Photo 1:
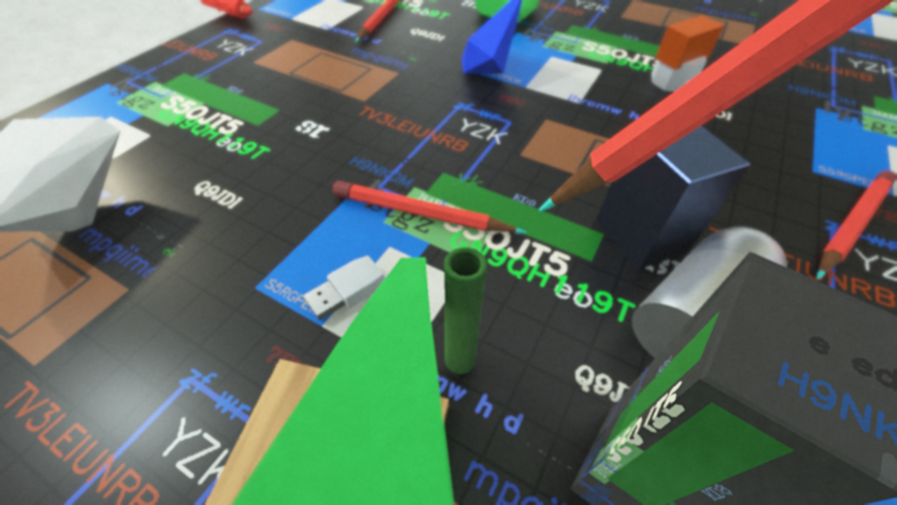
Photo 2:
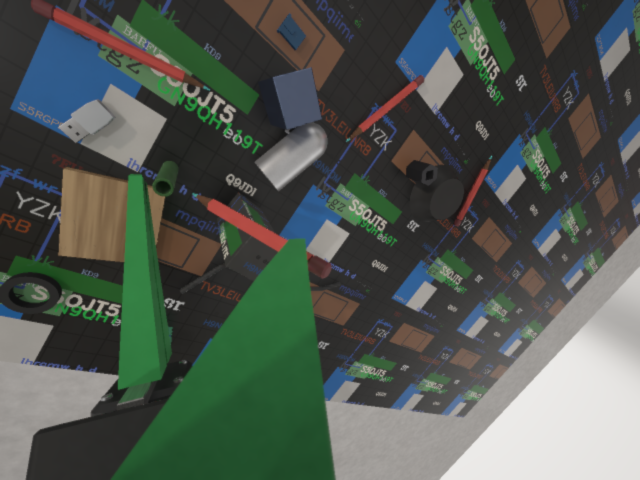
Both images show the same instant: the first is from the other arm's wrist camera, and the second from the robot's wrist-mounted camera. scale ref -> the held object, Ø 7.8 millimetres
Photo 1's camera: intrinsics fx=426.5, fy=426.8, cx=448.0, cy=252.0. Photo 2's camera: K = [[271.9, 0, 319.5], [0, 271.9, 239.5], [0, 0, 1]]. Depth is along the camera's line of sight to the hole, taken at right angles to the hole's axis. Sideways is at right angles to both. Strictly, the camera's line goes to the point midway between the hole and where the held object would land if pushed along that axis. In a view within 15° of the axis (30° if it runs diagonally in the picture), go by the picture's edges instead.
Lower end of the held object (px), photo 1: (540, 210)
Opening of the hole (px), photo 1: (465, 262)
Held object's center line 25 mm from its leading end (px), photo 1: (630, 148)
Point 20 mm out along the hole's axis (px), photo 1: (468, 211)
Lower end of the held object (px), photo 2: (193, 193)
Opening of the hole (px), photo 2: (163, 187)
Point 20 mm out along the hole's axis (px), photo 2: (159, 196)
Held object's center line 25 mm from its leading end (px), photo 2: (220, 209)
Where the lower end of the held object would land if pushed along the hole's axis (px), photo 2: (193, 185)
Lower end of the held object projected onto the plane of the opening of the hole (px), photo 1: (528, 257)

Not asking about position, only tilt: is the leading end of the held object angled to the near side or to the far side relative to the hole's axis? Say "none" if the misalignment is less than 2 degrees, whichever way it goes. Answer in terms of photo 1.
none

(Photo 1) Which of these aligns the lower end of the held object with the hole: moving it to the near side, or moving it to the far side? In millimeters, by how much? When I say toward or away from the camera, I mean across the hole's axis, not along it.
5 mm to the near side

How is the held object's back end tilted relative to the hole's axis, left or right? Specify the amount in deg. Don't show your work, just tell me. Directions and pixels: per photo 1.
35 degrees right
